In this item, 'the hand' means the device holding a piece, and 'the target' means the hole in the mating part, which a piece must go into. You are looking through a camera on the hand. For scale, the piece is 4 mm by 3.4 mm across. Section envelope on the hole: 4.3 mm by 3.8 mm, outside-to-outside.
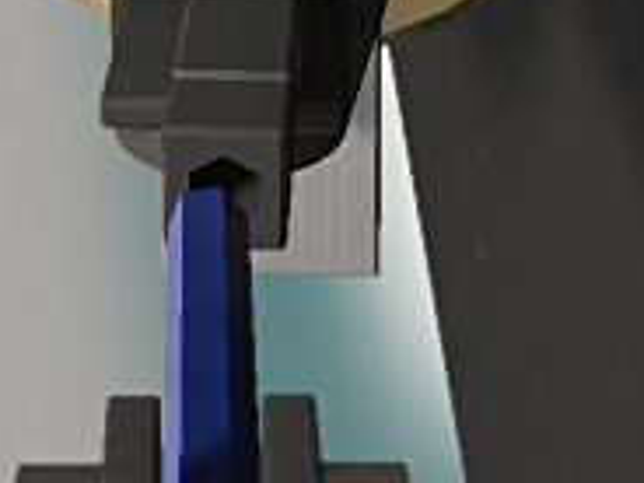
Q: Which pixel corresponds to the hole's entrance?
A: [224, 192]
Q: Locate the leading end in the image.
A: [208, 219]
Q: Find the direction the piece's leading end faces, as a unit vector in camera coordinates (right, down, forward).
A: [0.01, -0.22, 0.98]
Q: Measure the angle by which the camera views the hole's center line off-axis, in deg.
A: 29.7
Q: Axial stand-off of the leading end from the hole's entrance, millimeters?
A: 8 mm
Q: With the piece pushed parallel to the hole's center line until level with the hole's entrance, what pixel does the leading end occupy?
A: [219, 140]
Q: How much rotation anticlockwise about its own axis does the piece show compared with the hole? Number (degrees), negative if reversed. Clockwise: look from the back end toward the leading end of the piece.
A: -21.2
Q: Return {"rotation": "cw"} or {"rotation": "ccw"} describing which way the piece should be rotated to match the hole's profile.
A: {"rotation": "ccw"}
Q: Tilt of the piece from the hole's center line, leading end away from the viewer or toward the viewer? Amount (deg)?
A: 4.4° away
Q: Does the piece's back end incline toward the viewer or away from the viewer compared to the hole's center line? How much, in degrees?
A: 4.4° toward
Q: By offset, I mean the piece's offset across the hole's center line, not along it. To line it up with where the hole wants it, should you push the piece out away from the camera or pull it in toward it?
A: Push out
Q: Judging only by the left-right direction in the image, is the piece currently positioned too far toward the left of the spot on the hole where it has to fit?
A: Yes
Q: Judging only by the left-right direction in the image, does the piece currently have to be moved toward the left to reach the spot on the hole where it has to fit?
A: No
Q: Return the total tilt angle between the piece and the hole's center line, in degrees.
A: 5.9
